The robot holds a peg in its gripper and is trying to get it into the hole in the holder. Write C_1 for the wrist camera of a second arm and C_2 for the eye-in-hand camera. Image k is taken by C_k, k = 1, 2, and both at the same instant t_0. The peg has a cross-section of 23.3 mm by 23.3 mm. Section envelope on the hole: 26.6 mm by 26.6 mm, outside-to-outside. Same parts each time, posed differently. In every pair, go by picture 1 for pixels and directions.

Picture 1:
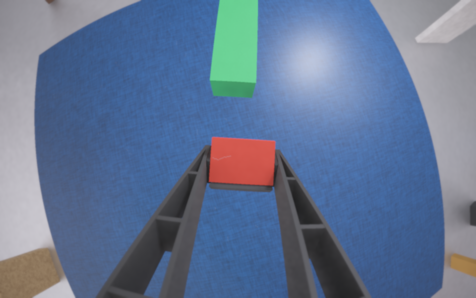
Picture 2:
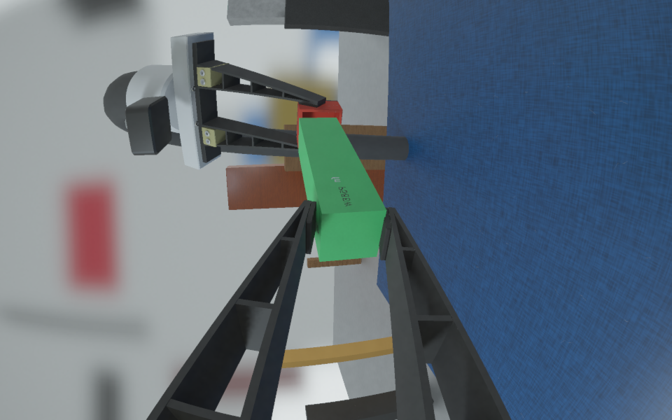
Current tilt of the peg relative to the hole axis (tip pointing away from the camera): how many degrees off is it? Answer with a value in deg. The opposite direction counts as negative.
-1

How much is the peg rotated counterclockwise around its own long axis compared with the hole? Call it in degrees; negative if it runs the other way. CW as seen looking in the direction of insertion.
1

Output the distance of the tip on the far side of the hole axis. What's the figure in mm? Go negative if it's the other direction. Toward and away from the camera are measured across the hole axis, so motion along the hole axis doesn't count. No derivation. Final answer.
-5.5
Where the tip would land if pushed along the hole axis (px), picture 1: [229, 140]

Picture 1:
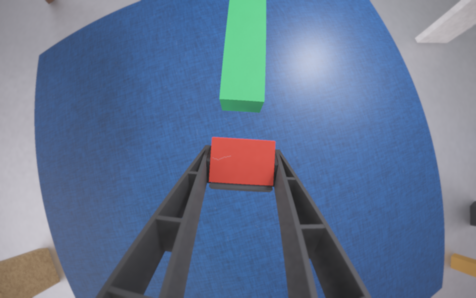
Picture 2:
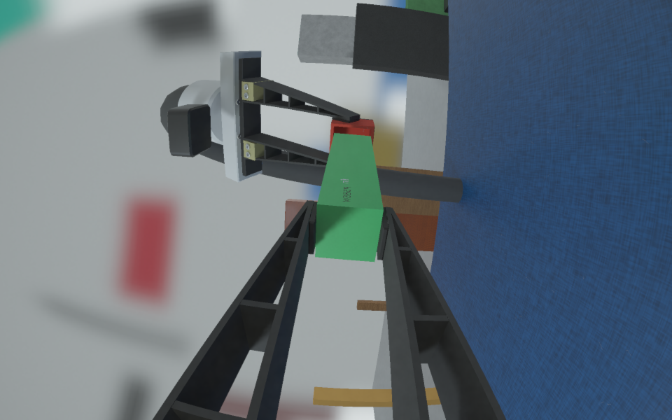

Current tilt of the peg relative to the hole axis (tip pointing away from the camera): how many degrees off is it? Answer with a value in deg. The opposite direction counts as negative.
0

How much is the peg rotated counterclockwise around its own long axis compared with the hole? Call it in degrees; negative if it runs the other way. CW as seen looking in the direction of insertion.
0

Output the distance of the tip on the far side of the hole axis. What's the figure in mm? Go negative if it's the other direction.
-0.1
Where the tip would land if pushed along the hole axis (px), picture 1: [239, 142]

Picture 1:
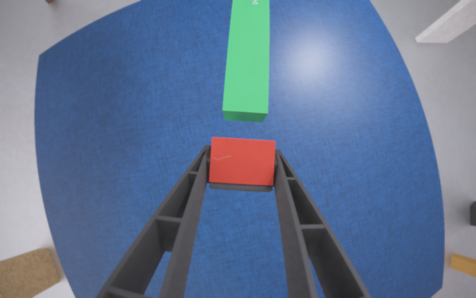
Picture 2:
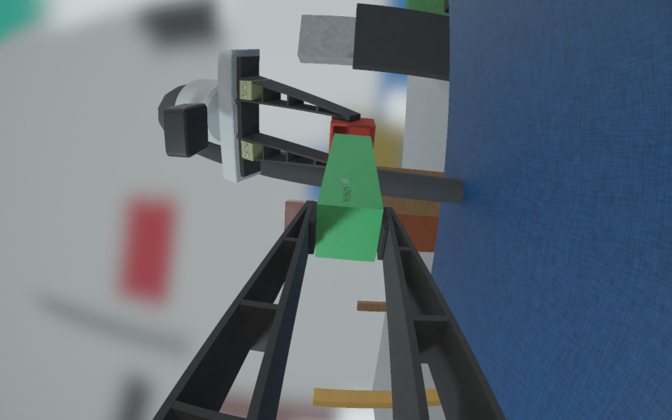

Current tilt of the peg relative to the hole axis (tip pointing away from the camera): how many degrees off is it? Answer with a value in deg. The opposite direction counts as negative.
0

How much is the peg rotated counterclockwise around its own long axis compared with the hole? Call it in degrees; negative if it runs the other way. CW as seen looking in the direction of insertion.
0

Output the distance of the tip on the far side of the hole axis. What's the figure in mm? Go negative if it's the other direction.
0.0
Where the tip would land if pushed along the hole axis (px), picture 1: [242, 142]

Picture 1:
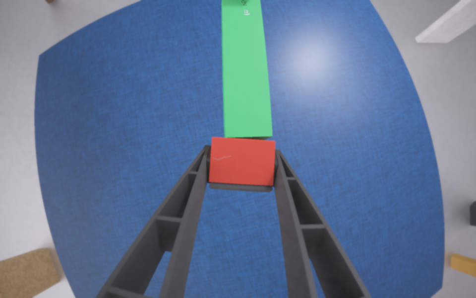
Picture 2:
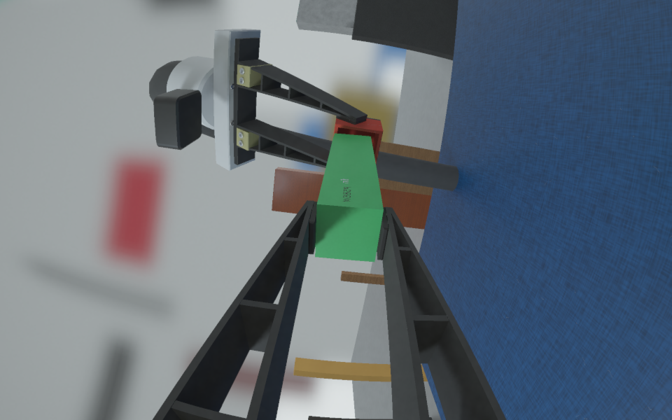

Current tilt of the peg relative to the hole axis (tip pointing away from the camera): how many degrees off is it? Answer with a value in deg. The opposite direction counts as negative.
1

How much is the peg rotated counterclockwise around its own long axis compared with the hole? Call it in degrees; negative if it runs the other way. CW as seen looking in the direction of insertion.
4

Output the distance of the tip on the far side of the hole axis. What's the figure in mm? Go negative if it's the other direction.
-2.5
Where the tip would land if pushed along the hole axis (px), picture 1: [246, 142]
